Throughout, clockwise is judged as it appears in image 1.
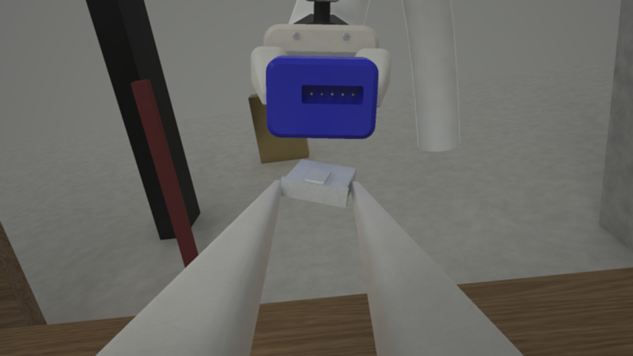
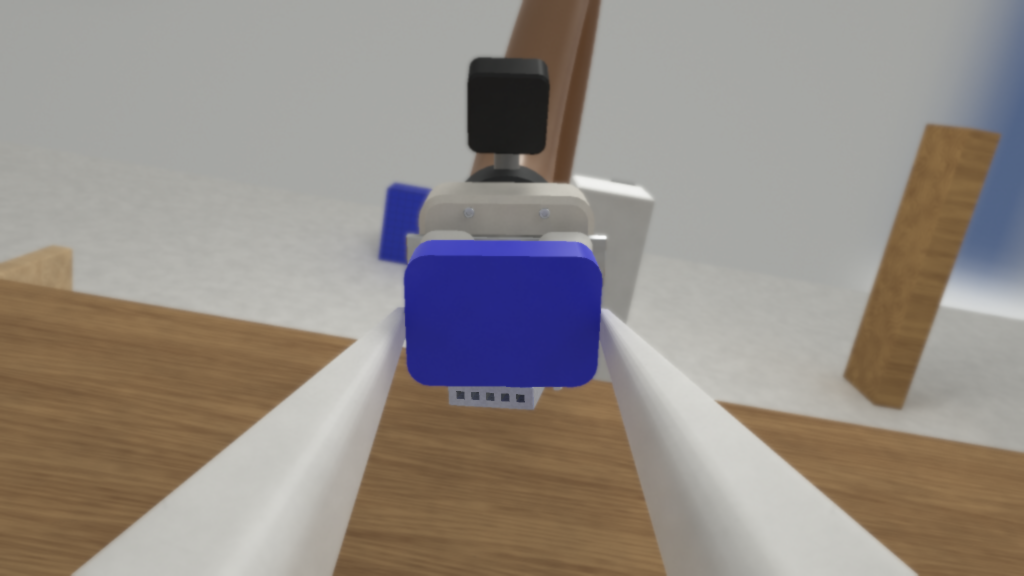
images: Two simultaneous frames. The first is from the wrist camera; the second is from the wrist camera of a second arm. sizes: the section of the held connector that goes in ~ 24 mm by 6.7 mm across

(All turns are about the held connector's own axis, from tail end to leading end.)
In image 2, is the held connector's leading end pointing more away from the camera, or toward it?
Toward
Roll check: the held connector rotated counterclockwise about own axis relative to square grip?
No
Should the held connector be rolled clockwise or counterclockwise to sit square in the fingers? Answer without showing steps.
Counterclockwise
